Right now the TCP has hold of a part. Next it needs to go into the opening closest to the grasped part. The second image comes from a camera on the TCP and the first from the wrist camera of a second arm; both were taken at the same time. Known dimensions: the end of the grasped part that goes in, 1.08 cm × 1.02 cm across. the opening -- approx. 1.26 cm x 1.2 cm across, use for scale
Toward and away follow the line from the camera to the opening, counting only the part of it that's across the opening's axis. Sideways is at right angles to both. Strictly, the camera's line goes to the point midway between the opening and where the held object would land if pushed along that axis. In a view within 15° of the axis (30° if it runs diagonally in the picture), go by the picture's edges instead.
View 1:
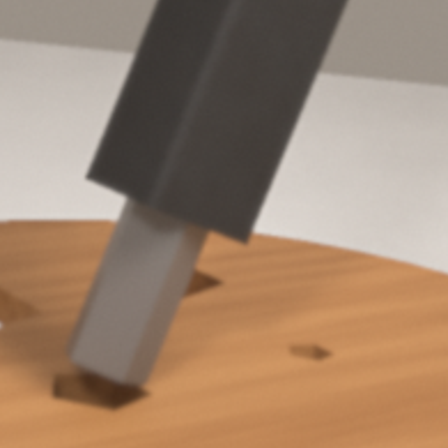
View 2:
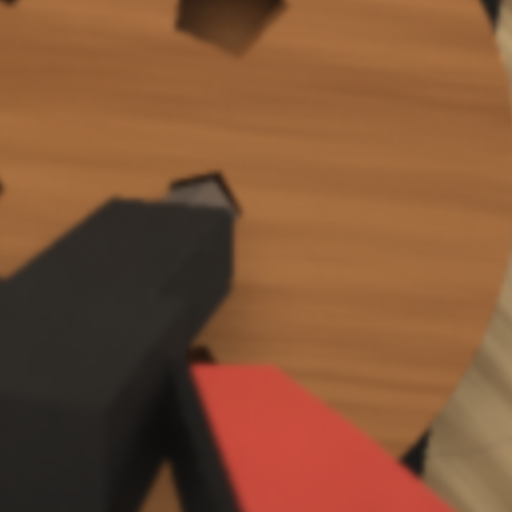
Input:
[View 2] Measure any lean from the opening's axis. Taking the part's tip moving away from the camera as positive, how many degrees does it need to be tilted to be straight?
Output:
-12°
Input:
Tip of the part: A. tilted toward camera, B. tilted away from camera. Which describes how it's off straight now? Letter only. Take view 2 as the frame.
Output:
B
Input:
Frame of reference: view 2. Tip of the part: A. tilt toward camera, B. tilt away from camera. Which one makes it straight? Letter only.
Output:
A
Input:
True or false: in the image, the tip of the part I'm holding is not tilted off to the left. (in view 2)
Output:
True
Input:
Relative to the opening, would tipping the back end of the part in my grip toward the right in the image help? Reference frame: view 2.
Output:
Yes
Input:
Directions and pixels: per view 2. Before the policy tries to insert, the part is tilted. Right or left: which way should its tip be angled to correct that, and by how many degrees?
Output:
Left, 18 degrees
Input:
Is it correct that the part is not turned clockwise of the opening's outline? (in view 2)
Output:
Yes
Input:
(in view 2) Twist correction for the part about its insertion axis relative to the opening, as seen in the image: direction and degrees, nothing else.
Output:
clockwise 6°
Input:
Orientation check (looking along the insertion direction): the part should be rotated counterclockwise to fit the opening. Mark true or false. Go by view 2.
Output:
False
